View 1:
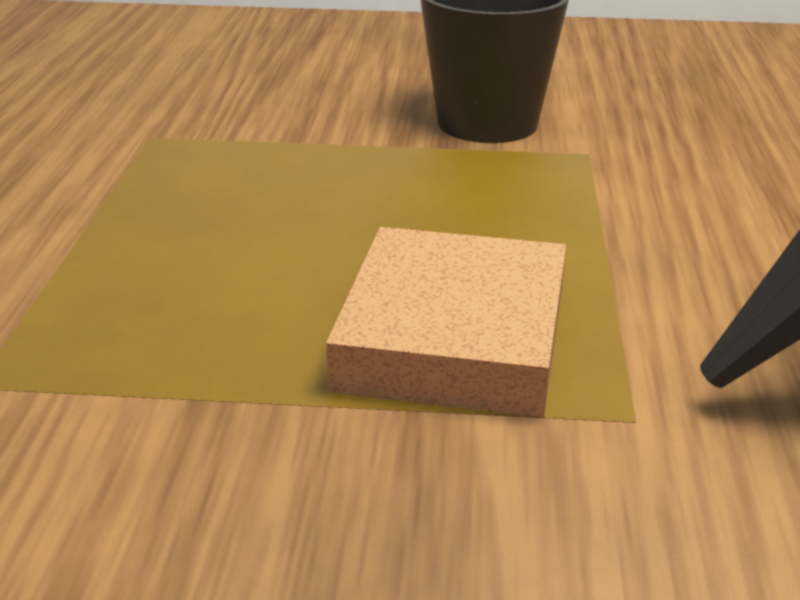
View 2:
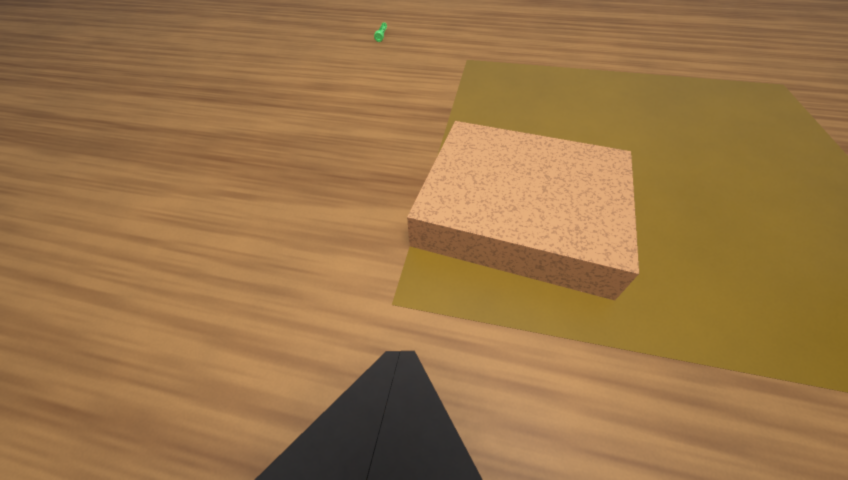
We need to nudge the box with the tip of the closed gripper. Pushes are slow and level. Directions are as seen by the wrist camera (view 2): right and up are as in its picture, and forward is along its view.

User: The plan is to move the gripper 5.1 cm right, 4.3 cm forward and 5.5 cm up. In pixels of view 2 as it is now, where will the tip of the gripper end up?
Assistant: (509, 215)

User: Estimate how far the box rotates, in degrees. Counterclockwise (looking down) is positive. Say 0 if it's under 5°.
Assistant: 0

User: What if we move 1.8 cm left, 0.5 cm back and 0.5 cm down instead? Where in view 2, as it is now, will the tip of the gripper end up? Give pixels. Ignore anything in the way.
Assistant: (348, 376)

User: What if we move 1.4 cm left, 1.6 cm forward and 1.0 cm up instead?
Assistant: (371, 320)
